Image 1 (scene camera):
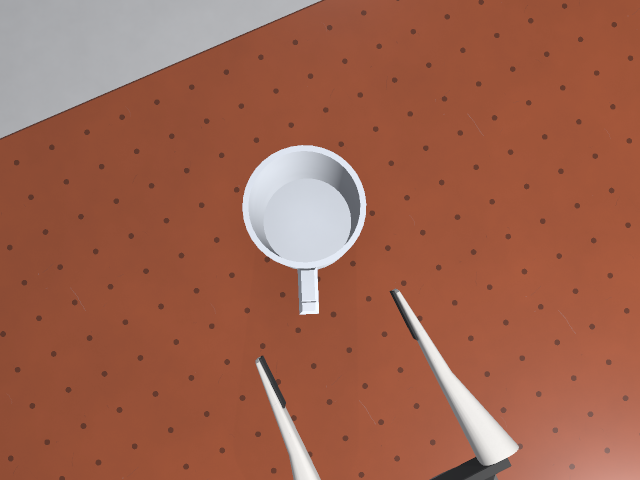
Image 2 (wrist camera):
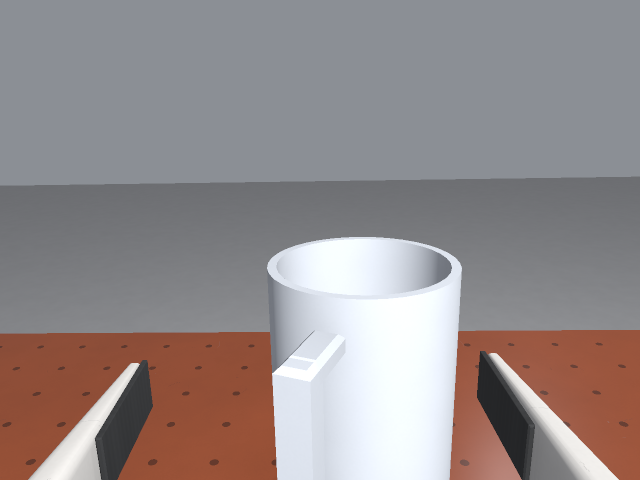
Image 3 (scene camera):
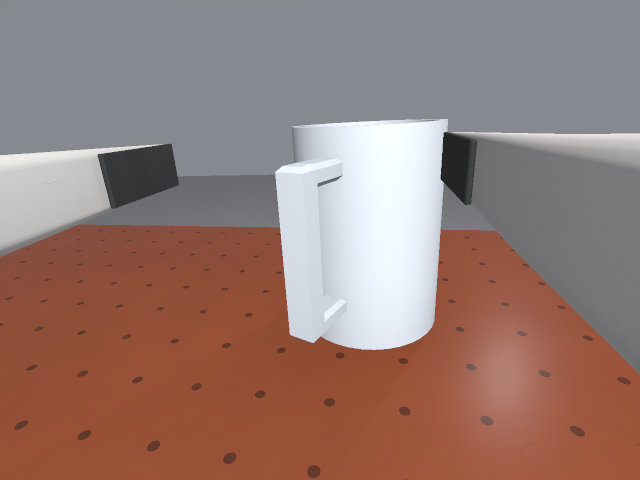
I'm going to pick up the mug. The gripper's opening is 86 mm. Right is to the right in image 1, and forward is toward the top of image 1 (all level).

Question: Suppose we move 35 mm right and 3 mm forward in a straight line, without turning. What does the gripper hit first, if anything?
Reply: Nothing
